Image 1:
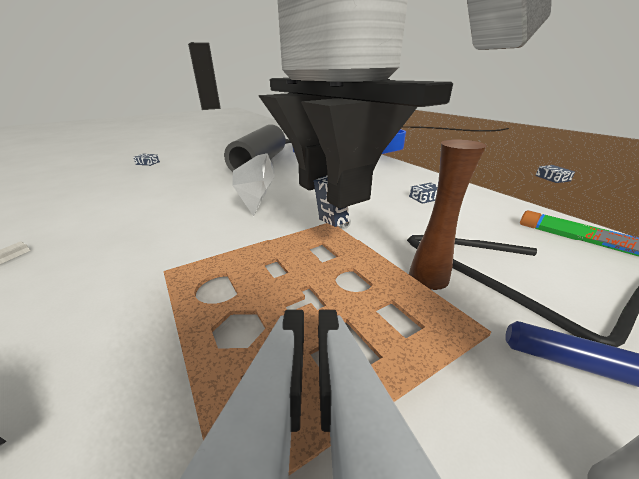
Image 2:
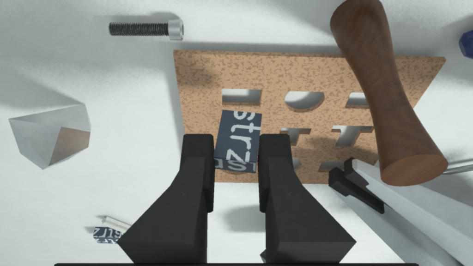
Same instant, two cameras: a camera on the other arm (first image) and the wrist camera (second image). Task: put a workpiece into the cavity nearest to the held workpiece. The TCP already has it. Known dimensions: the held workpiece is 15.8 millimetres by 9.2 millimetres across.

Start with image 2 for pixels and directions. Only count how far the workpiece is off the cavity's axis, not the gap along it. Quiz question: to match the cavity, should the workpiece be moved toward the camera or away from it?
Away from it
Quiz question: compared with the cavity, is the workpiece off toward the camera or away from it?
Toward it
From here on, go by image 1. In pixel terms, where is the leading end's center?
(334, 220)
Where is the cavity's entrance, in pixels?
(322, 251)
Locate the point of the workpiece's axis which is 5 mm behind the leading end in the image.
(332, 211)
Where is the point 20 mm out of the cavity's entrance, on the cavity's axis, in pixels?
(322, 219)
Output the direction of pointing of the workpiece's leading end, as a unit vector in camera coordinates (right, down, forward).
[0.15, 0.87, 0.47]
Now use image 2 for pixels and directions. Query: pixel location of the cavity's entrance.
(241, 98)
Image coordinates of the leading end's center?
(242, 117)
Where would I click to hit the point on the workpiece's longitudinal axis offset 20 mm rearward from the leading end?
(235, 160)
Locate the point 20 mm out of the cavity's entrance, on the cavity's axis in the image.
(241, 133)
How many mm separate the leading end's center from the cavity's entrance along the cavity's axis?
17.6 mm
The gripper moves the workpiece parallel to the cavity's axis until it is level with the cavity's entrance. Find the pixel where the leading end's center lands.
(241, 86)
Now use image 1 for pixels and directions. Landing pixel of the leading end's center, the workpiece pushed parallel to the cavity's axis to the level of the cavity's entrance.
(333, 247)
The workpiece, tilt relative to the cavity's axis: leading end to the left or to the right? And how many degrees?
Right, 8°
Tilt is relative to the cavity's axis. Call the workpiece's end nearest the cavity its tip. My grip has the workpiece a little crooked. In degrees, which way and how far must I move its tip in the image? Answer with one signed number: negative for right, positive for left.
8°
